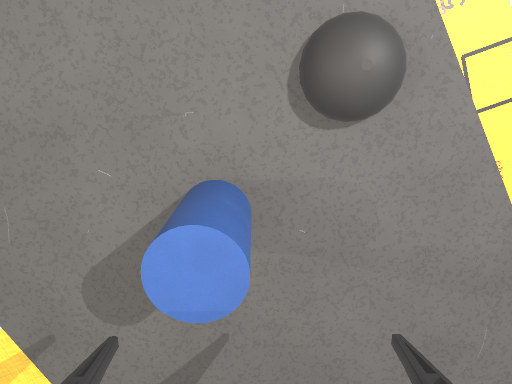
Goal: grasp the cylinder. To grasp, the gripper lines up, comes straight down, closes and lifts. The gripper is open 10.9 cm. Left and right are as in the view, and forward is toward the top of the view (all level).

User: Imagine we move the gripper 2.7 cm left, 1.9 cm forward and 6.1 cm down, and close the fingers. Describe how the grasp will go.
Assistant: It's held firmly, and lifts cleanly.

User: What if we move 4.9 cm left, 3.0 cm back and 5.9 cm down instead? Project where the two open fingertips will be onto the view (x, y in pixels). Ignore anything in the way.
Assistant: [80, 315] and [264, 313]

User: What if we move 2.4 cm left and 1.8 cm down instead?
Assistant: [79, 314] and [322, 312]

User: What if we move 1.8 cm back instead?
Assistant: [124, 377] and [388, 375]

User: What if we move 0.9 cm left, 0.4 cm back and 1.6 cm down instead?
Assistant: [112, 325] and [356, 323]

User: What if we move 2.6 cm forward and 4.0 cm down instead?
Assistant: [144, 241] and [365, 239]
